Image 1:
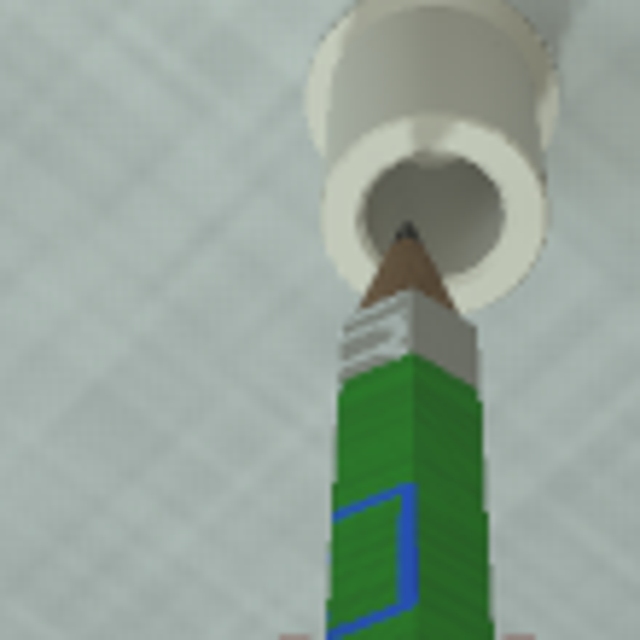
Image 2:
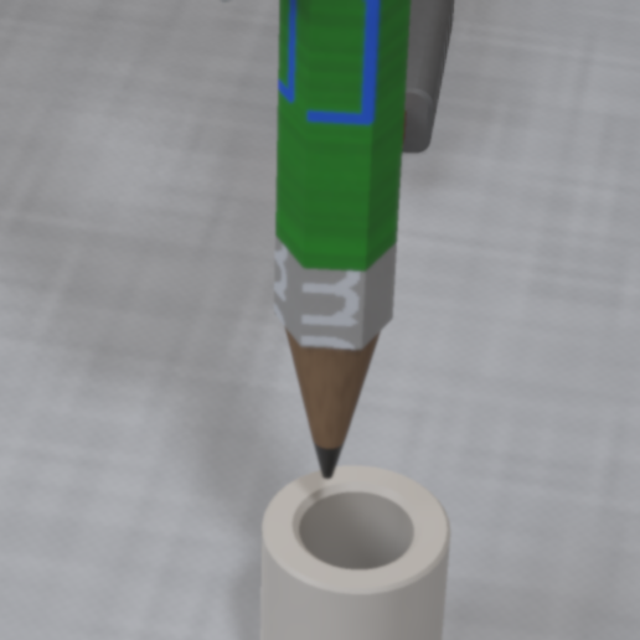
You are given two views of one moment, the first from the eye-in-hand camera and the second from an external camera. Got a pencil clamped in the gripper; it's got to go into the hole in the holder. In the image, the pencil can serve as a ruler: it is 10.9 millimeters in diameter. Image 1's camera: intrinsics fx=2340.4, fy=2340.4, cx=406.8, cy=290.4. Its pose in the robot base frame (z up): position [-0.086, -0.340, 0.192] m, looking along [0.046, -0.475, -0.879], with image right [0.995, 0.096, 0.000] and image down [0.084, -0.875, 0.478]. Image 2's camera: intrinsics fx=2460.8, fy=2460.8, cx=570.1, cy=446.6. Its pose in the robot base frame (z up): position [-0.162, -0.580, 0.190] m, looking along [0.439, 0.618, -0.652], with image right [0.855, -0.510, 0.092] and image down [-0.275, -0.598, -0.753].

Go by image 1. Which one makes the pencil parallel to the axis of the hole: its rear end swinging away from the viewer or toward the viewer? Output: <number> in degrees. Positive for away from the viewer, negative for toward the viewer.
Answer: 0
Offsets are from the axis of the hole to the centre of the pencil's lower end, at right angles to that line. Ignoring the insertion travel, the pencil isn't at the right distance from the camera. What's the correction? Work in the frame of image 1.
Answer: Move it farther from the camera.
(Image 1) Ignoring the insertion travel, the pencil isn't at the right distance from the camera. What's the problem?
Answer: It's too close to the camera.
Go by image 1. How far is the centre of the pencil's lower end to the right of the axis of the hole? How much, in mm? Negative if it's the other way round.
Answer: -2.2
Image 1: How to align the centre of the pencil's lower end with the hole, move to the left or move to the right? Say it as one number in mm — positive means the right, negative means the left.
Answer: 2.2
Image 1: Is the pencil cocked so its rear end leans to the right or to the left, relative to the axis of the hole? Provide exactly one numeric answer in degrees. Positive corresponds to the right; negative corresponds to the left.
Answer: 0
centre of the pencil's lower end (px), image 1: [407, 228]
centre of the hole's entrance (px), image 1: [434, 220]
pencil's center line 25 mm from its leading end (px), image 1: [407, 395]
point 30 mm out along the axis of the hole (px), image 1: [439, 416]
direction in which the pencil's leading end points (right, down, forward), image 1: [0.00, -0.48, 0.88]
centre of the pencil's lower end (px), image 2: [327, 475]
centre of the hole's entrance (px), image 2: [357, 525]
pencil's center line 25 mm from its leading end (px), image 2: [335, 269]
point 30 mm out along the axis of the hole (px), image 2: [368, 282]
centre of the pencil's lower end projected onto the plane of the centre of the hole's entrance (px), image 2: [325, 519]
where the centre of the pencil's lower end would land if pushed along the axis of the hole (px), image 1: [407, 195]
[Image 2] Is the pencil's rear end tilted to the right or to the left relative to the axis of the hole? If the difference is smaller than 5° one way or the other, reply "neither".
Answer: neither
